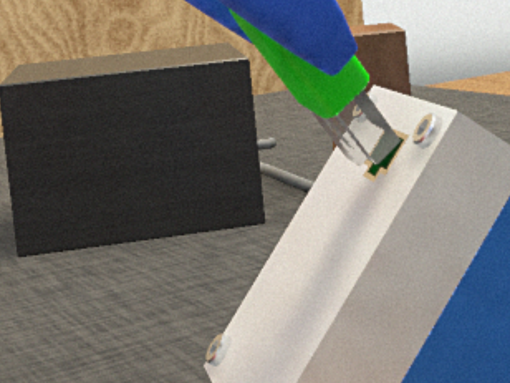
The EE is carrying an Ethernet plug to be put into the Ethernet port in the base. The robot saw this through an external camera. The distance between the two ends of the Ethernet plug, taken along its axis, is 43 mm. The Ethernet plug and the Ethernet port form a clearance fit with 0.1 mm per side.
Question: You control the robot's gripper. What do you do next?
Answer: Swing the Ethernet plug's rear end 17 degrees toward the bottom of the picture and 17 degrees away from the viewer, pivoting on its tip. Move the Ethernet plug 3.2 mm away from the viewer. Then guide it straight in.
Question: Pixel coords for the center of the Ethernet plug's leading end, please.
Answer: (373, 143)
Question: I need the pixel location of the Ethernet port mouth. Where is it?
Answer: (385, 150)
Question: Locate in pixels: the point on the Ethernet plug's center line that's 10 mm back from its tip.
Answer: (347, 108)
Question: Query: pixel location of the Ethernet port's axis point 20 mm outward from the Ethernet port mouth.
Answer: (303, 98)
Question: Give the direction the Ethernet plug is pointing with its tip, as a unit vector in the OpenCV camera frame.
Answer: [0.51, 0.71, 0.50]
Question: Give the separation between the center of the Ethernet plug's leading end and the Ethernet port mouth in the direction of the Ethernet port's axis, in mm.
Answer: 4.1
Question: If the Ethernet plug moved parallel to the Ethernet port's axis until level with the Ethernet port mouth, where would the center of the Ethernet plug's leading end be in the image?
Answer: (390, 154)
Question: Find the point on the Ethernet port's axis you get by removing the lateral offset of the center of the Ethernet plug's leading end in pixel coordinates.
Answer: (369, 139)
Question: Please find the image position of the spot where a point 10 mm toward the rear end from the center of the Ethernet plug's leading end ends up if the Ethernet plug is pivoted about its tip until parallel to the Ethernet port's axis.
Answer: (331, 117)
